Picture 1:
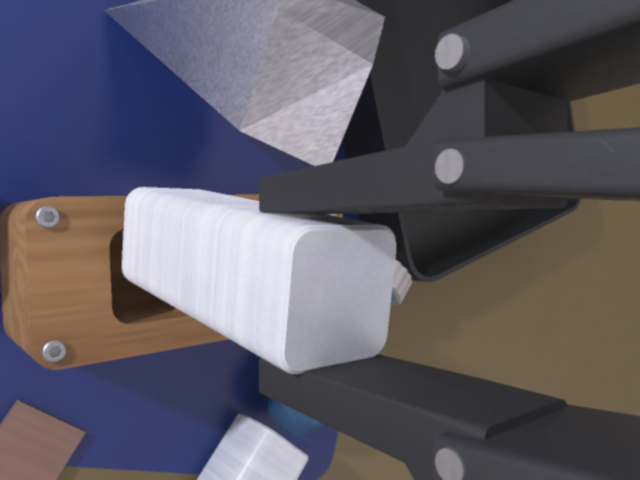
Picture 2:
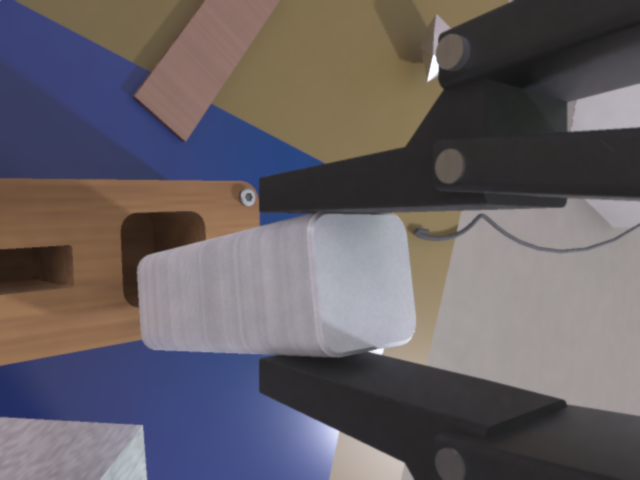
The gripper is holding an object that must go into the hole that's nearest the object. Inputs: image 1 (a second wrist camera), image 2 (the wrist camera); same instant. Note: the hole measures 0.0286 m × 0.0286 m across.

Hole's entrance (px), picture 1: [157, 273]
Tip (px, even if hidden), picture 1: [168, 234]
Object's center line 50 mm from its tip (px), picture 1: [261, 268]
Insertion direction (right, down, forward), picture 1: [-0.59, 0.00, 0.80]
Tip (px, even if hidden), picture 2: [182, 299]
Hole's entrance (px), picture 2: [166, 257]
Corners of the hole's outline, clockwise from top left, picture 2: [119, 212], [204, 210], [208, 298], [123, 310]
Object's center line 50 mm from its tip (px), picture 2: [282, 288]
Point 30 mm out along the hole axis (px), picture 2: [219, 261]
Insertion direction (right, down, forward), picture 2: [-0.67, 0.00, 0.75]
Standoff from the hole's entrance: 9 mm
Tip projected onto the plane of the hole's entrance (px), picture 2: [167, 296]
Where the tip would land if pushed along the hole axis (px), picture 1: [156, 234]

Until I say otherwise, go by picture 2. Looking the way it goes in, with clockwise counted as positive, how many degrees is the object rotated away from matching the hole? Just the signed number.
+3

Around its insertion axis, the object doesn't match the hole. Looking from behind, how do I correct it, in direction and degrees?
Counter-clockwise by 3°

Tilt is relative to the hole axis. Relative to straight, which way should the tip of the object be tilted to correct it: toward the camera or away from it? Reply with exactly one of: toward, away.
toward

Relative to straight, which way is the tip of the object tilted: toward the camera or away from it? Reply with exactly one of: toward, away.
away

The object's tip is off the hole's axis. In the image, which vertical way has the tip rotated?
Down

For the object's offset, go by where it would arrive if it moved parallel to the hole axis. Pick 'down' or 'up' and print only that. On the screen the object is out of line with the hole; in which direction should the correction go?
up

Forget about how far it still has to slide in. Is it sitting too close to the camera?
No

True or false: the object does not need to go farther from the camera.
True

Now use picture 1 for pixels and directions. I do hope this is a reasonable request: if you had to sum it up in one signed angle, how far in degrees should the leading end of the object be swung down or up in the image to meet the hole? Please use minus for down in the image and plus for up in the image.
-8°

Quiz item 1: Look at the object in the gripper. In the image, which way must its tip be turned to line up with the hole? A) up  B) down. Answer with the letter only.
B
